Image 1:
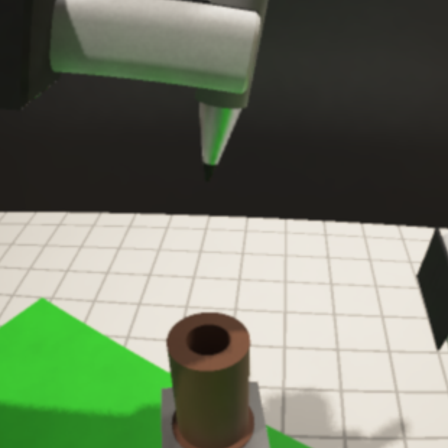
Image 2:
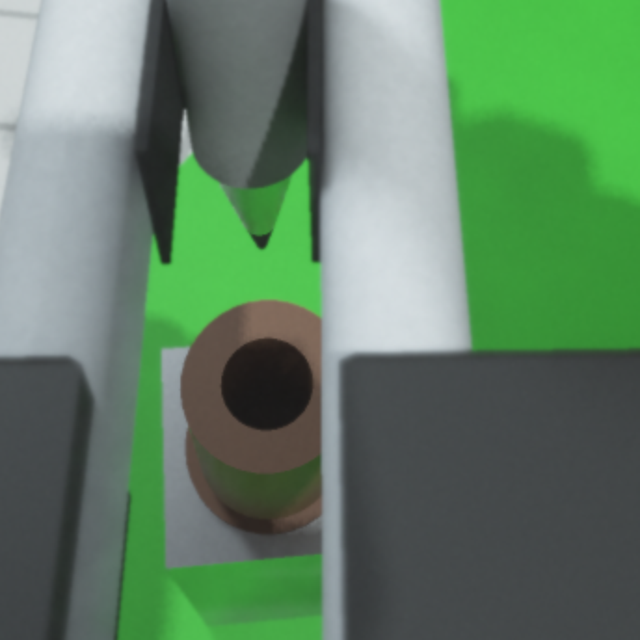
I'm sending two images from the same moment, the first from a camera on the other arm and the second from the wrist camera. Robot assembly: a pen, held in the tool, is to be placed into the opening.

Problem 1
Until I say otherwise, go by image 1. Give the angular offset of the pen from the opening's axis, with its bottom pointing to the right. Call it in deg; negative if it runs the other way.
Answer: -10.4

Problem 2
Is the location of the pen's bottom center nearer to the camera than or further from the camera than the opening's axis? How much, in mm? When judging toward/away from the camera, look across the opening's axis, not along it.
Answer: 0 mm

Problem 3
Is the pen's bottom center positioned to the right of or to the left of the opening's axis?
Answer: Right
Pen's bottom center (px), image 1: (207, 180)
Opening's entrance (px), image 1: (208, 339)
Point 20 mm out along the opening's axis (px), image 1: (205, 280)
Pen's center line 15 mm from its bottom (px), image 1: (218, 113)
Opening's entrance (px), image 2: (267, 383)
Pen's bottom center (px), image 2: (261, 245)
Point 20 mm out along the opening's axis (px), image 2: (265, 339)
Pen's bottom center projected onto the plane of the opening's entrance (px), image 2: (267, 372)
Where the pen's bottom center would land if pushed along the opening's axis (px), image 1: (213, 339)

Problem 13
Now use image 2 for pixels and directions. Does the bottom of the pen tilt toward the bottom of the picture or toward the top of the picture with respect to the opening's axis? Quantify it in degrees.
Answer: Down, 10.2°

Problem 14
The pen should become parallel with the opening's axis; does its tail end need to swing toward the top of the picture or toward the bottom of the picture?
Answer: Down
